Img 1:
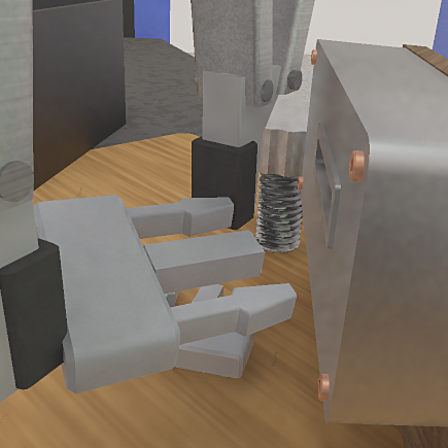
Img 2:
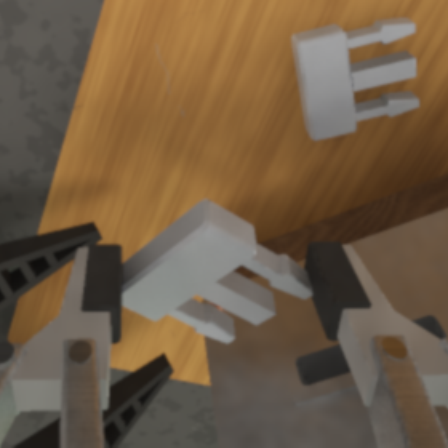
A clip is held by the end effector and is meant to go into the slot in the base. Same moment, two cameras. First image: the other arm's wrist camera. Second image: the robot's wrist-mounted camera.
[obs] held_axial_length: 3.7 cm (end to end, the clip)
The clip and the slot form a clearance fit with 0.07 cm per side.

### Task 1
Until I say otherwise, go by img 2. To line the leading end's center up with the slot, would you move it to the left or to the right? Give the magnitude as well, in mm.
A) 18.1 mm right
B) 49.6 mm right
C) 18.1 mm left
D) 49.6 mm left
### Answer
A
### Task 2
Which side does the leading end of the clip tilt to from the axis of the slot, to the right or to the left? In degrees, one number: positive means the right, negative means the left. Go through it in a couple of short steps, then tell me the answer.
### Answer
Leading end at (266, 309)
30 mm back along its center line: (176, 261)
If it were straight, that would be at (221, 232)
The difference has a component of 55.4 px to the left
At about 4.1 px/mm, that's 55.4 / 4.1 = 13.5 mm
Its back end leans asin(13.5 / 30) = 27° that way, so its leading end points to the right
So: 27
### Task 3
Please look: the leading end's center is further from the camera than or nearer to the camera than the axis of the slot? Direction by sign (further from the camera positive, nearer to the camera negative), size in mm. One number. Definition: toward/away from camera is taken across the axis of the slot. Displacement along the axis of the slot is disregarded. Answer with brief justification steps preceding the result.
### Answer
Img 2: leading end at (266, 309), slot at (368, 350)
Img 1: leading end at (256, 252), slot at (322, 176)
Let g be the gap along the axis, d the offset away from img 2's camera, and s the offset to the right in img 2
s ≈ -18.1 mm
In img 2 it looks 15.3 mm out along the axis: 0.52 g + 0.85 d + 0.1 s = 15.3
In img 1 it looks 11.5 mm out along the axis: 0.99 g + 0.03 d + 0.11 s = 11.5
Solving: g = 13.3 mm, d = 12.0 mm
So: 12.0
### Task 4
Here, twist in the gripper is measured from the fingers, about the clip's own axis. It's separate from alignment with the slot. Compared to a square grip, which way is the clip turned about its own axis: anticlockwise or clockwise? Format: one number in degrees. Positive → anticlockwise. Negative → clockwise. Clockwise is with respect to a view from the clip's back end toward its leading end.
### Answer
-8
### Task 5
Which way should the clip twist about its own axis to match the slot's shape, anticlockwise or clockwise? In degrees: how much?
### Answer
Anticlockwise, 9 deg
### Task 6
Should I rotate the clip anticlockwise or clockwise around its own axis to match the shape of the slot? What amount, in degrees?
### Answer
Anticlockwise, 9 deg
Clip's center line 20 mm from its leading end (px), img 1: (153, 269)
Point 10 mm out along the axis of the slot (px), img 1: (277, 173)
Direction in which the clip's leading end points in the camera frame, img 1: [0.86, -0.10, 0.51]
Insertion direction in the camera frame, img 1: [0.99, 0.07, 0.10]
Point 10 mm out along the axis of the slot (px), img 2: (356, 325)
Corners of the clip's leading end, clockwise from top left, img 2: (224, 322), (308, 271), (314, 294), (226, 344)
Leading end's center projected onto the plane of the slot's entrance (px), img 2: (283, 339)
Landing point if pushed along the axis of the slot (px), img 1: (324, 256)
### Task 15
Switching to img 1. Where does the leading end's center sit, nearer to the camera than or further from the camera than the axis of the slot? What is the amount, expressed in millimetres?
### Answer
Nearer, 13.9 mm
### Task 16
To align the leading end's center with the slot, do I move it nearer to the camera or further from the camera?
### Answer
Further
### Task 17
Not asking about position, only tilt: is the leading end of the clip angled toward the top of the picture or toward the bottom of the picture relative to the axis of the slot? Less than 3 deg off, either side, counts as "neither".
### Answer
Up
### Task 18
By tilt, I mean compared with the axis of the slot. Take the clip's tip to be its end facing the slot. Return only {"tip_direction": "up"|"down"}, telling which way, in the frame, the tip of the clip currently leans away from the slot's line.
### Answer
{"tip_direction": "up"}
